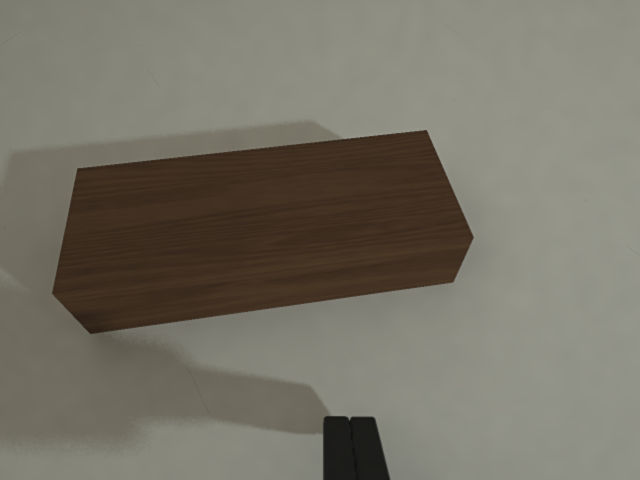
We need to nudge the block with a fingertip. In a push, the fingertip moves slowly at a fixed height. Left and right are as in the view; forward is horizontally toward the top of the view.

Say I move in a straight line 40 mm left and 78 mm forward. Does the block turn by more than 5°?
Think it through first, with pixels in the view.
The push goes from [349, 433] to [254, 252].
In the view, it goes mostly up.
The center of mass is at [268, 226]. Projected to the push's height, it's at [269, 235].
The push's line passes left of the center of mass.
Pushing up, left of the center of mass, turns it clockwise.
Answer: Yes

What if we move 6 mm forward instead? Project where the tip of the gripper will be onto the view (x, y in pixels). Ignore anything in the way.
[348, 414]

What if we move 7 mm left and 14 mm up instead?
[329, 422]
